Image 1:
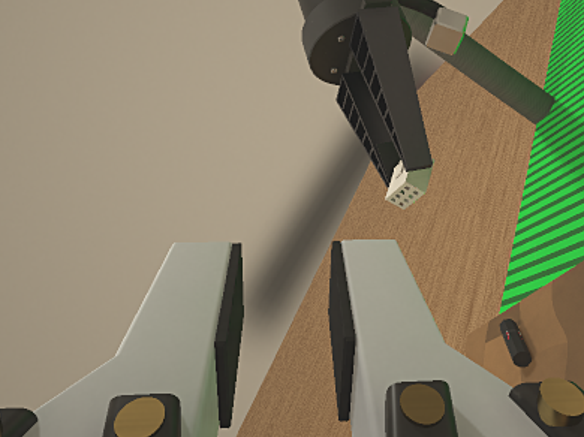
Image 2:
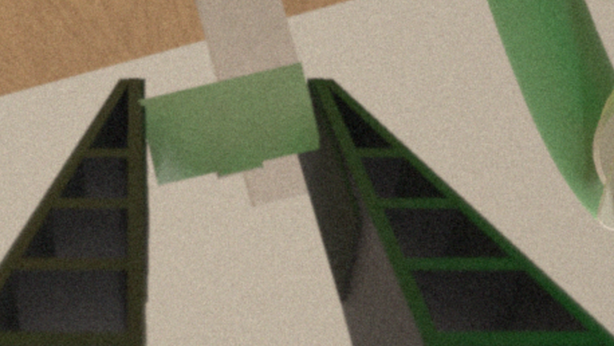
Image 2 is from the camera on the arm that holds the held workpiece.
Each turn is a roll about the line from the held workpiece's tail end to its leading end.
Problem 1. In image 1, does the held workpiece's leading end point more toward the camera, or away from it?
Toward
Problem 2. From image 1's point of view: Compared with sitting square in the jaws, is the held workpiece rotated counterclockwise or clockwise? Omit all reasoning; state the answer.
Clockwise
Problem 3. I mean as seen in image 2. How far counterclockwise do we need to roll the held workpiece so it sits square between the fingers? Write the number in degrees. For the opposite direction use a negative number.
-13
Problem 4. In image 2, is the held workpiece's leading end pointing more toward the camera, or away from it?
Away
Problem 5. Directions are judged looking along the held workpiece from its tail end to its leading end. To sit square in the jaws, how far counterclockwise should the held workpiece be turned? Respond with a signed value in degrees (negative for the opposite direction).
-13
